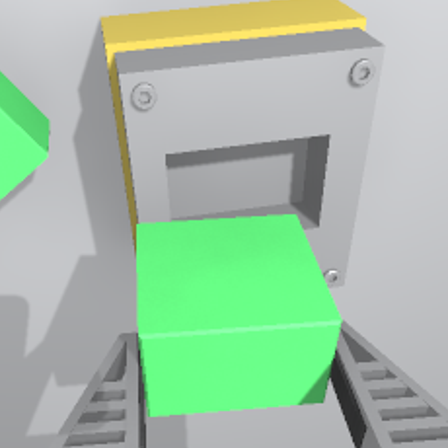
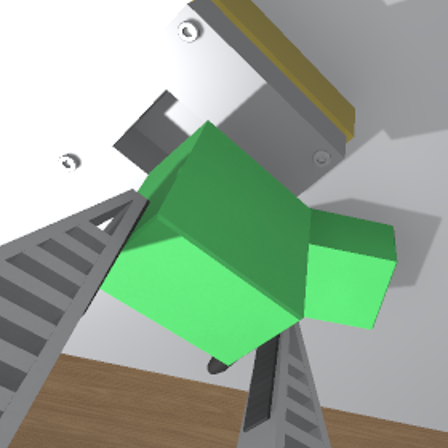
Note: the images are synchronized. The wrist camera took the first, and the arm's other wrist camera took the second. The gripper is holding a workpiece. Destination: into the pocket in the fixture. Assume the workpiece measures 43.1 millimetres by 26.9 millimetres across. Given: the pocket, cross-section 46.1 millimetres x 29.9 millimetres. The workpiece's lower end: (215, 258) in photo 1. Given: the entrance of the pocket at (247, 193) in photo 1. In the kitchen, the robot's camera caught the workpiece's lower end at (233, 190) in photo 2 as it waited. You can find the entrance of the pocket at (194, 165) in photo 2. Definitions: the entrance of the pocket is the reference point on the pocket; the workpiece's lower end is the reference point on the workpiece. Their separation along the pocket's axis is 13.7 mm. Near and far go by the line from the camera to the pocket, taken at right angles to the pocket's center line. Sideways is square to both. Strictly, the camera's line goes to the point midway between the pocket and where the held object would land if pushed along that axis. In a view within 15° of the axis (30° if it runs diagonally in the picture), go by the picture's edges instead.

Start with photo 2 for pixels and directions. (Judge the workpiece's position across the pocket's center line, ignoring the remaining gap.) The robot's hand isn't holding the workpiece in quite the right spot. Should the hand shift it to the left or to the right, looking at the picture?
It should shift it to the left.
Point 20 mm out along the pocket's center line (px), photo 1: (265, 230)
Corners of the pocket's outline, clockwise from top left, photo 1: (165, 154), (330, 134), (318, 227), (173, 247)
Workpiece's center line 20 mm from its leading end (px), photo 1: (224, 303)
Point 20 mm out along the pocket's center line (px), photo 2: (172, 196)
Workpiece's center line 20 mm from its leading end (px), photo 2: (219, 231)
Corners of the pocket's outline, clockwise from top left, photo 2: (166, 89), (273, 183), (217, 230), (112, 146)
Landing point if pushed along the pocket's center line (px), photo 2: (243, 169)
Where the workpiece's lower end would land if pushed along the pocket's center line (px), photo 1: (207, 233)
